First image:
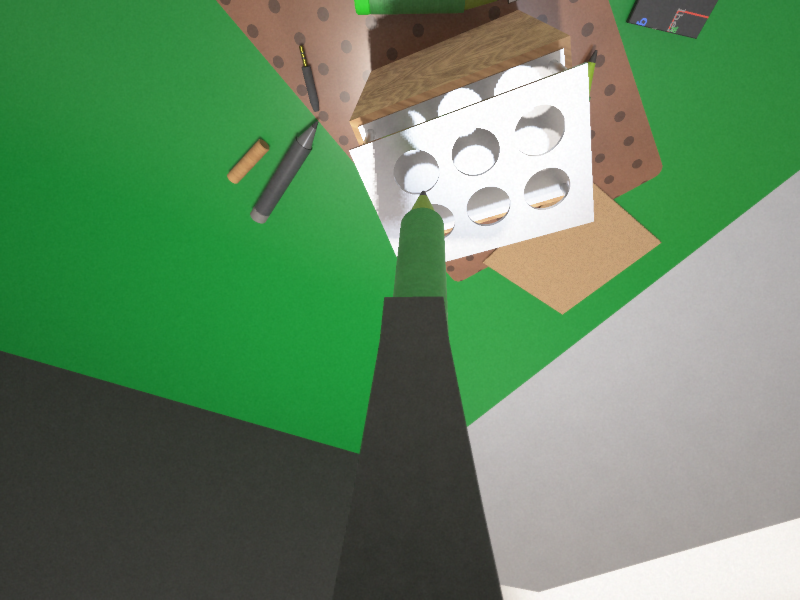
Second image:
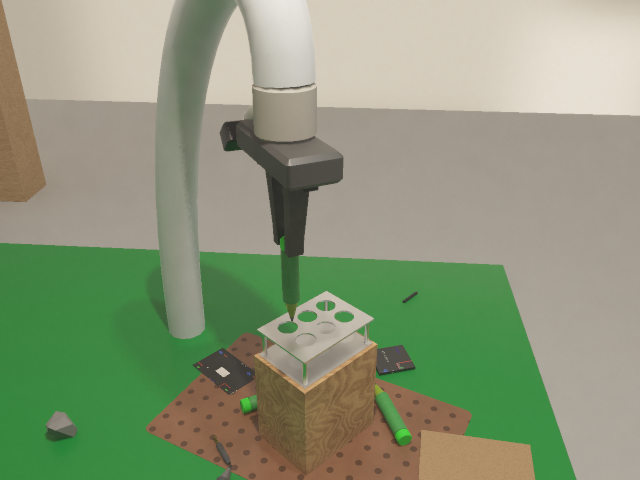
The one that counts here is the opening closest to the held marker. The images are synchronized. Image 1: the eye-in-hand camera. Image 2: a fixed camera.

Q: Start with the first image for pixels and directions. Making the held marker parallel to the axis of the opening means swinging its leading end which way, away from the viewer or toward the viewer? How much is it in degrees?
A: Away, 2°
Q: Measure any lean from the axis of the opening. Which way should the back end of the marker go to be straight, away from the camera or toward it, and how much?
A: Toward the camera, 2 degrees.
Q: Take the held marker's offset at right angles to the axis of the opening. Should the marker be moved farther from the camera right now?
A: No
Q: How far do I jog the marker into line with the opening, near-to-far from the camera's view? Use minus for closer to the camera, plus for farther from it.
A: -5.1 mm
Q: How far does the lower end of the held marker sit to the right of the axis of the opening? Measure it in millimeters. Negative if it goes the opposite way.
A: +3.4
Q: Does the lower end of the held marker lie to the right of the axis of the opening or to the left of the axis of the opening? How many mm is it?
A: Right, 3.4 mm
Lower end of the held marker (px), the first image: (423, 192)
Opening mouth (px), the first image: (416, 173)
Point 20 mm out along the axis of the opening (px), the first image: (416, 190)
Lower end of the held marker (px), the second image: (292, 321)
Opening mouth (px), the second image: (287, 327)
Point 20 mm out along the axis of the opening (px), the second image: (287, 312)
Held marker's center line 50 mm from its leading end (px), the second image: (290, 284)
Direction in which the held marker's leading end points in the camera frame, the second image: [0.00, 0.85, 0.53]
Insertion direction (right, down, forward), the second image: [0.00, 0.87, 0.49]
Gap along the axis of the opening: 10.9 mm
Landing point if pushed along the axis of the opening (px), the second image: (292, 329)
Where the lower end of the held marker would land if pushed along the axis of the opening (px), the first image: (423, 182)
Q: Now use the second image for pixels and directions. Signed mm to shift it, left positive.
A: 5.1 mm
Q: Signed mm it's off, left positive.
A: -5.1 mm
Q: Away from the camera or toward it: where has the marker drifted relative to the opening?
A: Toward it
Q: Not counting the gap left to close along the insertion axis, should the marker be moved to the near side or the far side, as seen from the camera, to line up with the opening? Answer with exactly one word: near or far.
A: far
